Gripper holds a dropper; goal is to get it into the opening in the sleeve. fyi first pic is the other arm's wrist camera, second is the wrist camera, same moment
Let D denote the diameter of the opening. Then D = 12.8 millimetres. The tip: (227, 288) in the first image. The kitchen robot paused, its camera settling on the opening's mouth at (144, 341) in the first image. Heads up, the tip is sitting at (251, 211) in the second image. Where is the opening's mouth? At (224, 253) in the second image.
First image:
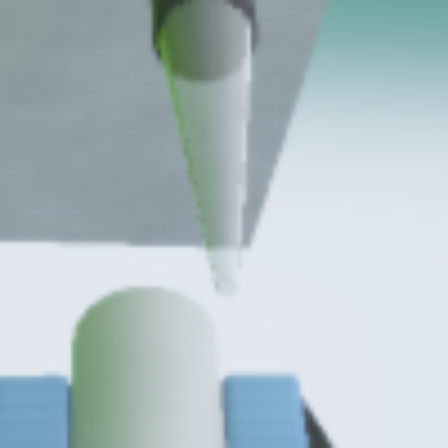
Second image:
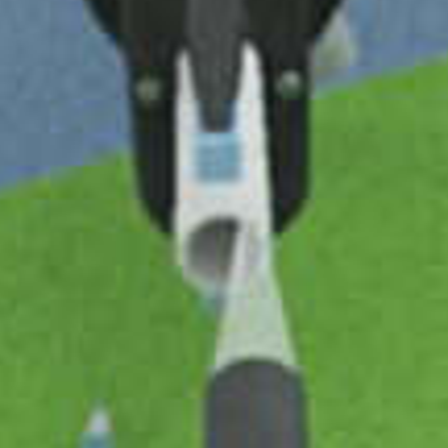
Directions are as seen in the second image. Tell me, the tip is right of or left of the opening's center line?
right
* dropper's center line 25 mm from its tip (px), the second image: (252, 290)
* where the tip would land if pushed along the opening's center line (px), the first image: (228, 306)
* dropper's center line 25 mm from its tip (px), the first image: (215, 159)
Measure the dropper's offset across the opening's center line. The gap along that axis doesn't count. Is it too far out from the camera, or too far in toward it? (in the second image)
Too far in toward the camera, 9 mm.
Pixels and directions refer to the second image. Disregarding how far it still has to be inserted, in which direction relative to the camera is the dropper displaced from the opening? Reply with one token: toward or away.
toward
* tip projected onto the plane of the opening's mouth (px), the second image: (250, 202)
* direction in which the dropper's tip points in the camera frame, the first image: [-0.01, 0.65, -0.76]
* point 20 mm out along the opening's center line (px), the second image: (225, 316)
